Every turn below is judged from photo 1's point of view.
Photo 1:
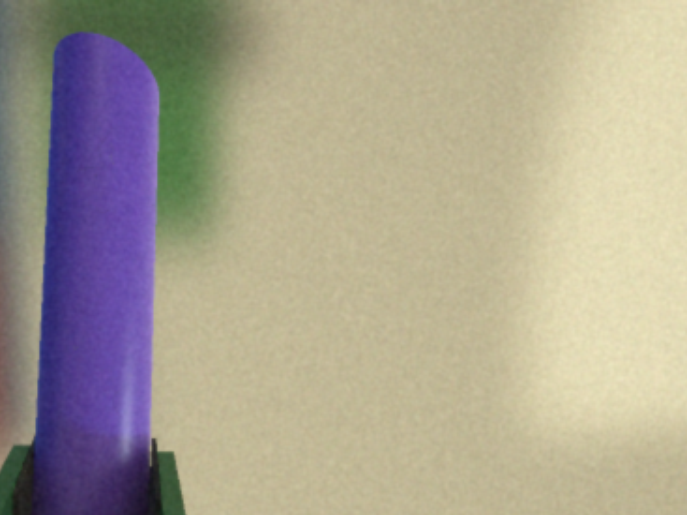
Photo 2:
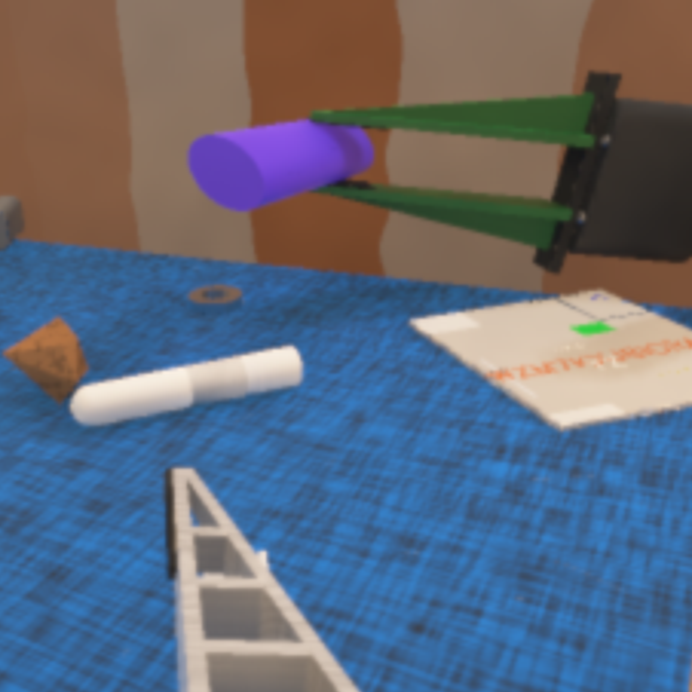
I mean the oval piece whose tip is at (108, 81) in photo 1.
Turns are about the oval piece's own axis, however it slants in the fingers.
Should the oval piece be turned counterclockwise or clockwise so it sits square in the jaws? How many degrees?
Clockwise, 26°
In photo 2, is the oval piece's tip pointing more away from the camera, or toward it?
Toward
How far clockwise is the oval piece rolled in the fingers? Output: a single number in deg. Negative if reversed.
-26
